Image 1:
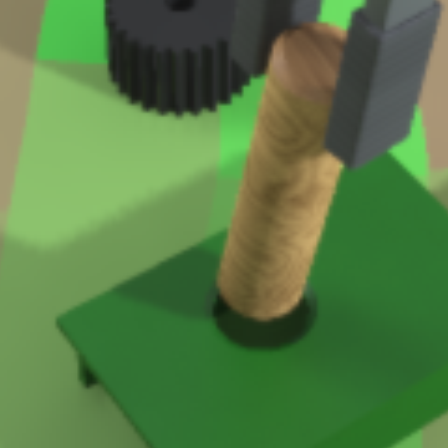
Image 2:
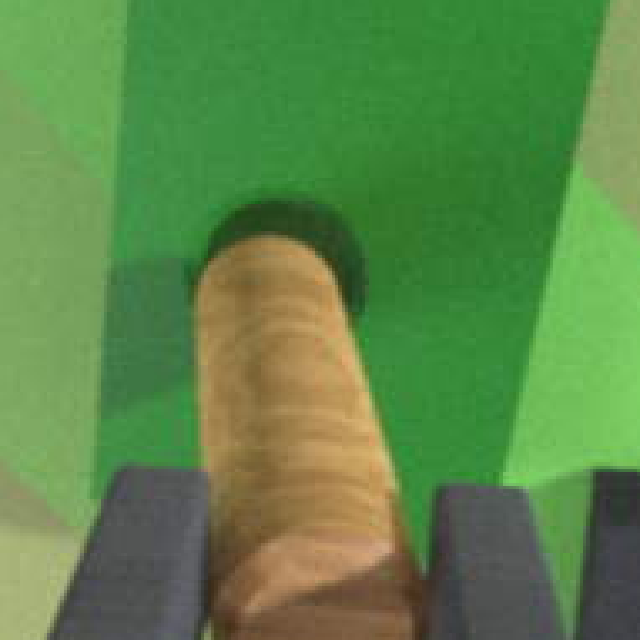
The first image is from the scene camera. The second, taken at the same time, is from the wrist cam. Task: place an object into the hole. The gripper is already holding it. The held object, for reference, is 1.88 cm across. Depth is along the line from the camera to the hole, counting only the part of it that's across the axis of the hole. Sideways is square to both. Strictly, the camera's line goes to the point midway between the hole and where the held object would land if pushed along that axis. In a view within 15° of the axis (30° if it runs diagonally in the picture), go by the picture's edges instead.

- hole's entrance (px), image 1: [261, 306]
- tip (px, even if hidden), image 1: [259, 285]
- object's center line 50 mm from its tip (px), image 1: [293, 162]
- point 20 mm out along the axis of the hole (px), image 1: [262, 248]
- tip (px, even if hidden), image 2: [267, 301]
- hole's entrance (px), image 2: [276, 280]
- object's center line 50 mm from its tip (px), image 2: [293, 458]
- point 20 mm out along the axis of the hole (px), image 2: [253, 327]
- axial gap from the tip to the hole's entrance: 0.008 m
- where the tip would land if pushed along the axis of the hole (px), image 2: [275, 283]
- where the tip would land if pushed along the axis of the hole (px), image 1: [259, 307]
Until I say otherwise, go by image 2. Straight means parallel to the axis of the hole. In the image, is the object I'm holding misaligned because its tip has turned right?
No
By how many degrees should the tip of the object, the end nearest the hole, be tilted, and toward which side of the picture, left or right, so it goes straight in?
11° to the right
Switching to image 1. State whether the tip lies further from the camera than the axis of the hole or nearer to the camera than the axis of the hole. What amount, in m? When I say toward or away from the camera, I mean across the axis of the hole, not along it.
0.000 m
